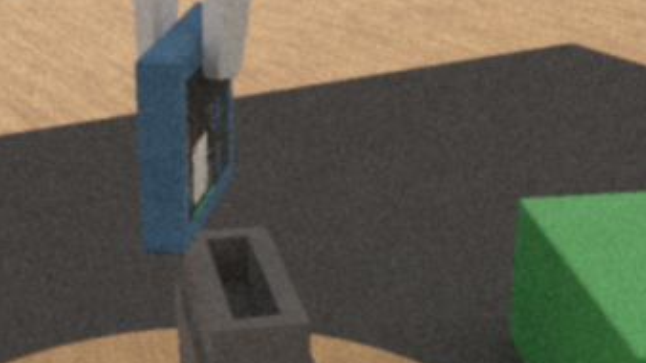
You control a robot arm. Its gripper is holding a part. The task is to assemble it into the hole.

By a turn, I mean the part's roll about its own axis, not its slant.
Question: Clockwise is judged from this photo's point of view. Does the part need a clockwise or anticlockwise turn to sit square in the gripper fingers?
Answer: Clockwise
